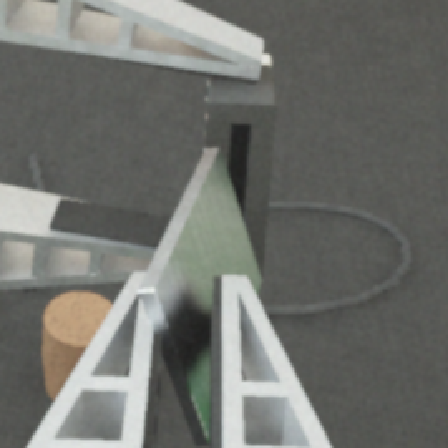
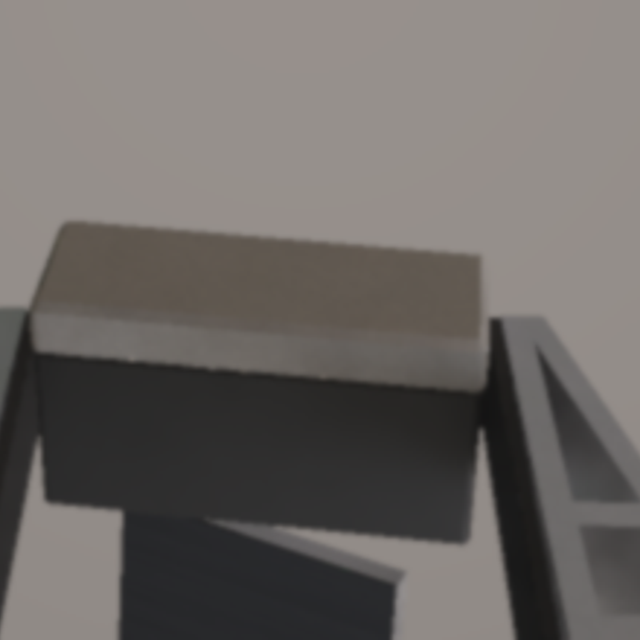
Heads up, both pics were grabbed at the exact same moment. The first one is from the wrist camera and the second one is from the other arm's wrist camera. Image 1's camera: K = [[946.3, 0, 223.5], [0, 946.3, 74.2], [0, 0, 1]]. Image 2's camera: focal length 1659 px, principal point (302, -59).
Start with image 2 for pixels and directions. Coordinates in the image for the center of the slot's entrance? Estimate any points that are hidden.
(262, 472)
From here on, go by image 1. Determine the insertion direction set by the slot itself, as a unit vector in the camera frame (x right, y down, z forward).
[0.00, -0.42, 0.91]
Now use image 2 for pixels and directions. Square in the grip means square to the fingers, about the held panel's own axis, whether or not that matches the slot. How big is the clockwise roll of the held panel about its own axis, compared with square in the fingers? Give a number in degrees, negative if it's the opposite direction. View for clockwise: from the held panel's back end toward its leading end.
-19
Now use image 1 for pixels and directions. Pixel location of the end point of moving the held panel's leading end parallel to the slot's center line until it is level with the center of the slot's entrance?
(234, 194)
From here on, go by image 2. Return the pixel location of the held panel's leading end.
(261, 531)
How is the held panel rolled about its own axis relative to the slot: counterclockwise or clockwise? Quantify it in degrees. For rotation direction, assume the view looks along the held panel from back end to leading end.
19° counterclockwise
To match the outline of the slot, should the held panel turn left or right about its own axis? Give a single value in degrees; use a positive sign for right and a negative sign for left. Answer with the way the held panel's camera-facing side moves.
19
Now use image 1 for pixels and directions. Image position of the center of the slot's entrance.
(236, 194)
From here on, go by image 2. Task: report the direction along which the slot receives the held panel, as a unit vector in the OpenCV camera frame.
[0.02, -0.88, -0.47]
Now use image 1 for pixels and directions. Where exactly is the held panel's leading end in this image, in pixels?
(234, 216)
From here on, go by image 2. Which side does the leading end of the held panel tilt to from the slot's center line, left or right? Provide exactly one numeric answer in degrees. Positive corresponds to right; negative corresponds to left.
2
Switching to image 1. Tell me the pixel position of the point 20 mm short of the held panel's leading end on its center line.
(210, 279)
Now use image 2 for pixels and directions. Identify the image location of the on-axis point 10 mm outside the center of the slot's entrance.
(261, 545)
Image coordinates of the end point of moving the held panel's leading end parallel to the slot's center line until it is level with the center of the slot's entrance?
(261, 475)
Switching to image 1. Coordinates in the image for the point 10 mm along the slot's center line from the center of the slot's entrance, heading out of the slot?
(237, 223)
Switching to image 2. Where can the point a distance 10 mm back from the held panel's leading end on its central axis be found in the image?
(256, 617)
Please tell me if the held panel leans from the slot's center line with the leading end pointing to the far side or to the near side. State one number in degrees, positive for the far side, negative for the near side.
13
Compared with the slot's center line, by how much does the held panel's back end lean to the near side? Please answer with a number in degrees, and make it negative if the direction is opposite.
13
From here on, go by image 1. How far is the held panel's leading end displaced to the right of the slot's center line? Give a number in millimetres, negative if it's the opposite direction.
-0.4
